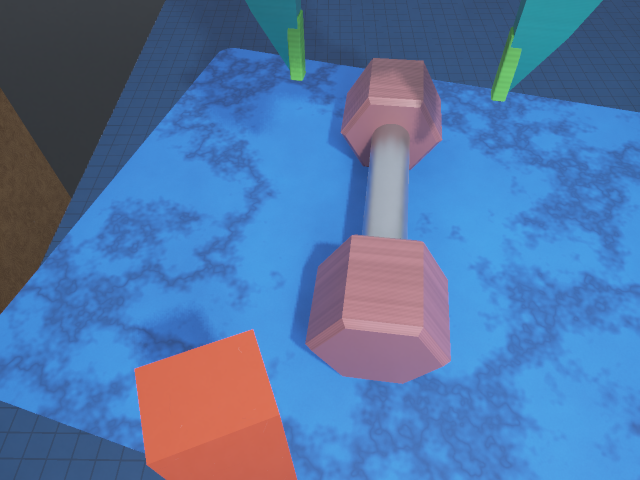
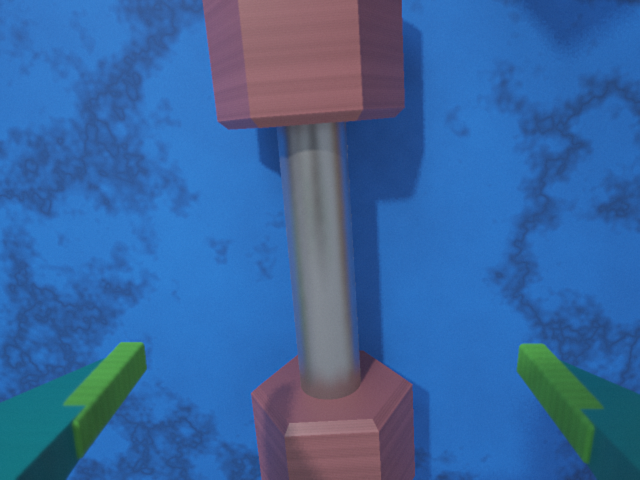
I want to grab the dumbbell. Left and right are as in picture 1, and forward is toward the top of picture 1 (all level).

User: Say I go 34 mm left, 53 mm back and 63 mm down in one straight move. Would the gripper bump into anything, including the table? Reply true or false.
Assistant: true
